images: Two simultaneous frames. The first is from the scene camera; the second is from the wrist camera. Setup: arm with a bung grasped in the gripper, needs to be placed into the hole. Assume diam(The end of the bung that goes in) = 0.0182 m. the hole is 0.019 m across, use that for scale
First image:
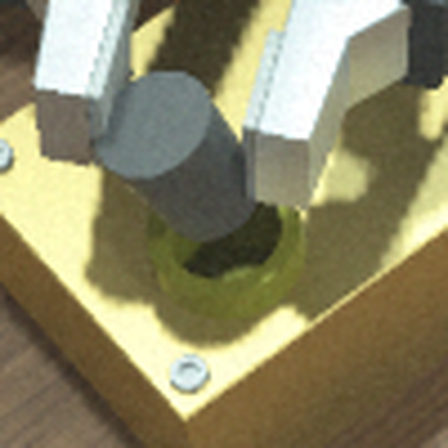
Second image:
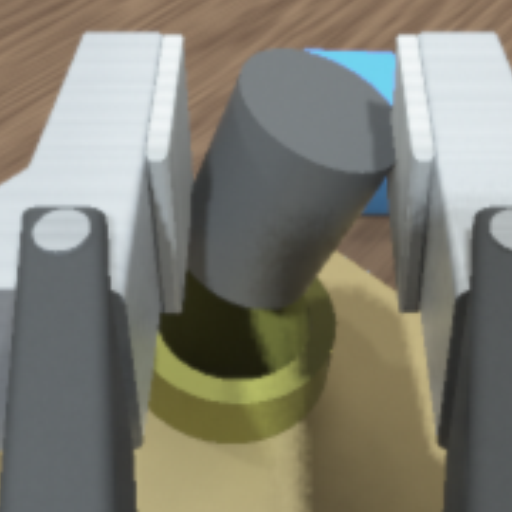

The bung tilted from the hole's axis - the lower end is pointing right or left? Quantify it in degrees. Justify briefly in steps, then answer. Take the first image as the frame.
Lower end at (213, 194)
20 mm back along its center line: (159, 132)
If it were straight, that would be at (195, 130)
The difference has a component of 35.0 px left
At about 6.51 px/mm, that's 35.0 / 6.51 = 5.4 mm
Its top leans asin(5.4 / 20) = 16° that way, so its lower end points right
Answer: 16° right
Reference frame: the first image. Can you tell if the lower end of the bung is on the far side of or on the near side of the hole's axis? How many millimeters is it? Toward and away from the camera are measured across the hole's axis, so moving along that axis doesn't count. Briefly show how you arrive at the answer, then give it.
The first image: lower end at (213, 194), hole at (223, 228)
The second image: lower end at (244, 249), hole at (234, 314)
Let g be the gap along the axis, d the offset away from the first image's camera, and s the offset to the right in the first image
s ≈ -0.2 mm
In the first image it looks 5.7 mm out along the axis: 0.51 g + 0.86 d = 5.7
In the second image it looks 7.3 mm out along the axis: 0.64 g - 0.66 d - 0.38 s = 7.3
Solving: g = 11.2 mm, d = 0.0 mm
Answer: 0.0 mm
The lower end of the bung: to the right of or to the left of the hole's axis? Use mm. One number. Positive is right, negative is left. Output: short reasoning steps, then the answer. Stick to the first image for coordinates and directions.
Lower end at (213, 194), hole at (223, 228)
Gap along the axis ≈ 11.2 mm
Pushed straight in, it lands at (222, 229)
Its miss has a component of 1.3 px left
Scale that way ≈ 6.23 px/mm
Offset = 1.3 / 6.23 = 0.2 mm
Answer: -0.2
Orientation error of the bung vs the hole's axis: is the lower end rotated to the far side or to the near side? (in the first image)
Near side
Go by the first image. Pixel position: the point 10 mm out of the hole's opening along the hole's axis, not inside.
(215, 198)
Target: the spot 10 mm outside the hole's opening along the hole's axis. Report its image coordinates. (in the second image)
(241, 257)
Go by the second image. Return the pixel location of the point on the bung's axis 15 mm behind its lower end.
(295, 157)
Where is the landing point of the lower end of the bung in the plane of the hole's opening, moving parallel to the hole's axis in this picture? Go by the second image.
(235, 314)
